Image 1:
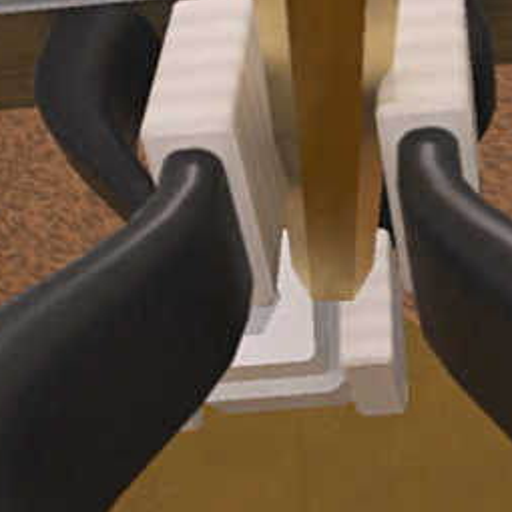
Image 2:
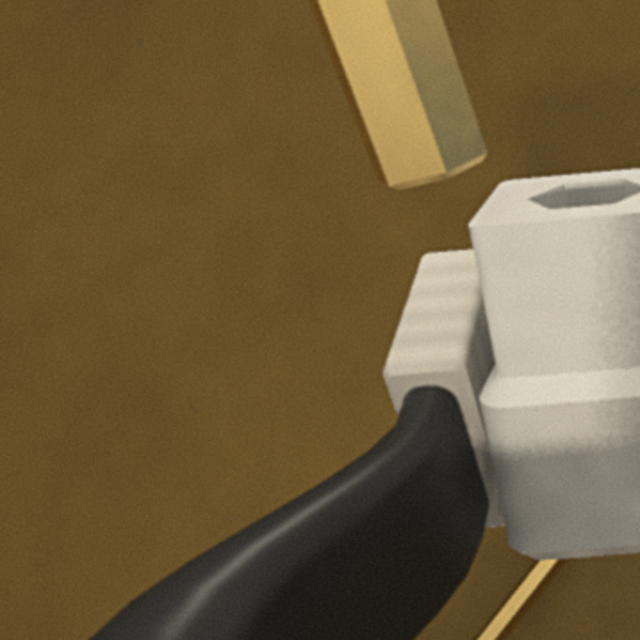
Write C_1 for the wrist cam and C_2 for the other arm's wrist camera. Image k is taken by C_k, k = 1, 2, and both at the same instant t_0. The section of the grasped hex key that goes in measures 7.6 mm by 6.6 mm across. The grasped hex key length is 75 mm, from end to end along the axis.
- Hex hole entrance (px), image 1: (238, 299)
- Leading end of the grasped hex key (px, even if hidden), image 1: (332, 267)
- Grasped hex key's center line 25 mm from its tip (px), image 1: (330, 181)
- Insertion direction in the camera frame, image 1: [0.06, 0.22, 0.97]
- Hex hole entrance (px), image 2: (588, 193)
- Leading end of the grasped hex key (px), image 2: (434, 172)
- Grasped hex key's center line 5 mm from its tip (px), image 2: (406, 94)
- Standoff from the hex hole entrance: 2.6 mm
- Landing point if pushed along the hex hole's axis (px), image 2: (442, 212)
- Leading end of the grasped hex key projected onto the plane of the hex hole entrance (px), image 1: (336, 273)

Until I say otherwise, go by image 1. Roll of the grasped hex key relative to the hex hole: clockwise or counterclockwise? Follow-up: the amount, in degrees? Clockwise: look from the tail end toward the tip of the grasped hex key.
3° clockwise

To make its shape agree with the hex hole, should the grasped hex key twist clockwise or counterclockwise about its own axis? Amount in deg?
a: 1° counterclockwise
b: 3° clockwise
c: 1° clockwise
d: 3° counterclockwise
d

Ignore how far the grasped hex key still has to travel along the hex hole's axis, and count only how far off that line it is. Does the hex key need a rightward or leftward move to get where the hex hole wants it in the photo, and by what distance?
Leftward, 9.3 mm

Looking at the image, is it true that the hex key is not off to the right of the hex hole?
No

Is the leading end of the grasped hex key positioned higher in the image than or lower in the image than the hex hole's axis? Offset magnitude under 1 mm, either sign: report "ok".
Higher

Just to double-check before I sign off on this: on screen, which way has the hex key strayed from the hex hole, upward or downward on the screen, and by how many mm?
Upward, 2.4 mm

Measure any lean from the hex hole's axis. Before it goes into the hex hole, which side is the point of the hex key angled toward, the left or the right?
It's angled toward the left.

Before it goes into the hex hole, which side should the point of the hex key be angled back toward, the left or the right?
It should be angled back toward the right.

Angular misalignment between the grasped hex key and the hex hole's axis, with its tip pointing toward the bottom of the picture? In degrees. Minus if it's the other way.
2

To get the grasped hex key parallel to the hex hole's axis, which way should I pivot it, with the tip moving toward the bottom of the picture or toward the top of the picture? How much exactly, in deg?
2° up
